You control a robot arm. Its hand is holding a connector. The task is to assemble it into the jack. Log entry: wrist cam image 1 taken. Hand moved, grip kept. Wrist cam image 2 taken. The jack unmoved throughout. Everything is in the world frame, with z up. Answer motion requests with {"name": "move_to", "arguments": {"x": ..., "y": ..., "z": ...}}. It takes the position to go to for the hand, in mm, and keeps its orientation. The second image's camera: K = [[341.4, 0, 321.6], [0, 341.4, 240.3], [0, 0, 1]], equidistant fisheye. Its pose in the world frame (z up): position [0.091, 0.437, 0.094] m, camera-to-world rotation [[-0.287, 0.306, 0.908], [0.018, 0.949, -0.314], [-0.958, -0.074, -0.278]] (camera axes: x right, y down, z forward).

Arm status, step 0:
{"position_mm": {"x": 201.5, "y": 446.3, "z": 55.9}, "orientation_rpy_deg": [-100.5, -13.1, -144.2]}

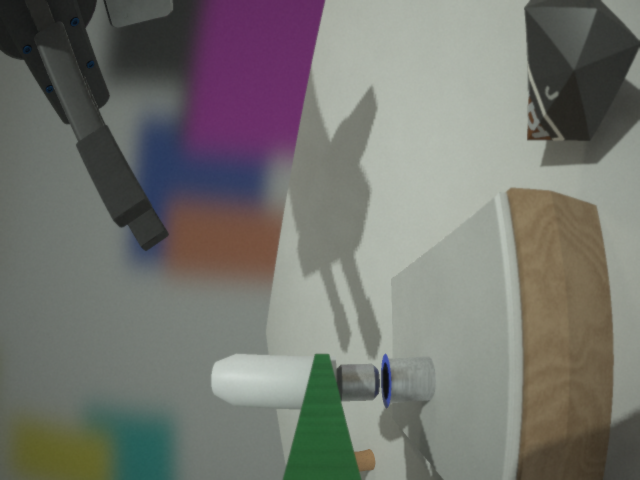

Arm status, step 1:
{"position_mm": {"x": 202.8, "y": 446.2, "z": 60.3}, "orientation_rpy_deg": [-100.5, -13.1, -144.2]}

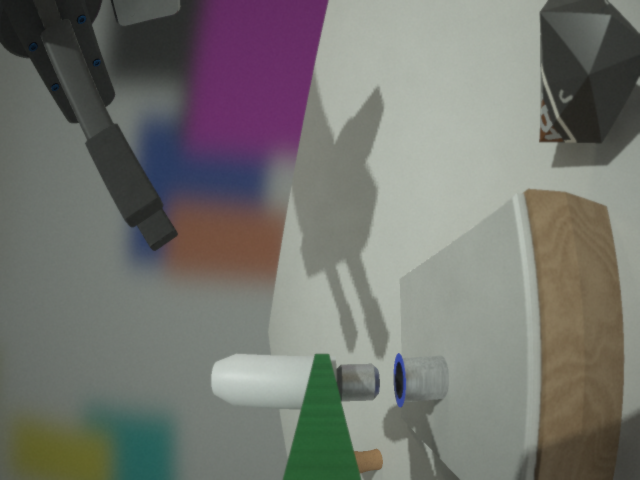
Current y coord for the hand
446.2 mm
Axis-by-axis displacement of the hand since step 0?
{"x": 1.3, "y": -0.1, "z": 4.4}
